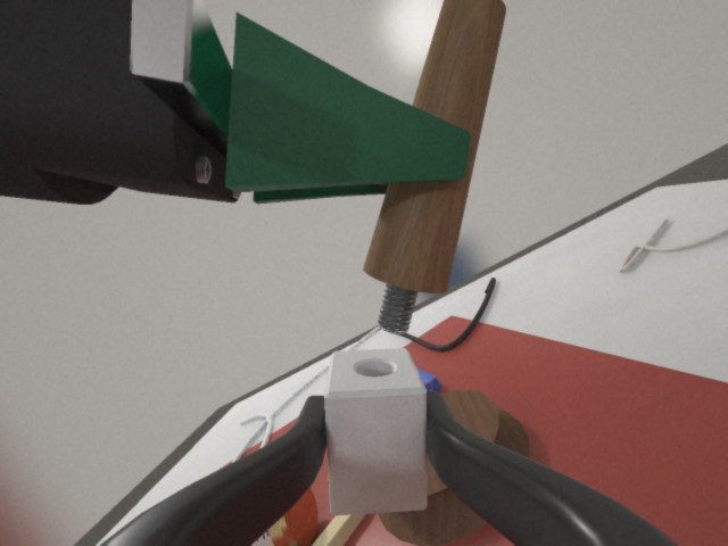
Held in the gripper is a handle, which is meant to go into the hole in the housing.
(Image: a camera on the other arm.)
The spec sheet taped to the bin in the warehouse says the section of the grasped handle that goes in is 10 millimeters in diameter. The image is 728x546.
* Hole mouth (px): [375, 366]
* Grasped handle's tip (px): [392, 326]
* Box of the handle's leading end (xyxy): [376, 320, 408, 334]
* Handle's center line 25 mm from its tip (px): [413, 246]
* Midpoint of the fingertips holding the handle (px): [442, 167]
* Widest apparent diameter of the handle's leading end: 32 px
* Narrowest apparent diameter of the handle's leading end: 12 px
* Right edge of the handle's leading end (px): [408, 330]
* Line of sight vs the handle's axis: 69°
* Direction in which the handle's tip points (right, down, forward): [-0.22, 0.95, 0.22]
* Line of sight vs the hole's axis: 66°
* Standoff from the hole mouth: 0.0118 m
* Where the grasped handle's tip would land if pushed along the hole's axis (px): [393, 364]
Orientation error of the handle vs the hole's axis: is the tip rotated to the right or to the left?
Left
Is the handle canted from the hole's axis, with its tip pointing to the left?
Yes
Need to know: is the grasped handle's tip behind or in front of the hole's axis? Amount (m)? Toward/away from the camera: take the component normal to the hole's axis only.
0.0015 m behind
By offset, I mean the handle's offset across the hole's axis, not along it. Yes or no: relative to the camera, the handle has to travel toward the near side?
Yes
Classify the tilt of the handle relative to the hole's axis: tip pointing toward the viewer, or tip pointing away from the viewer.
Away
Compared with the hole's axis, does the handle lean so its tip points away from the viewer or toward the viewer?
Away
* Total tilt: 15°
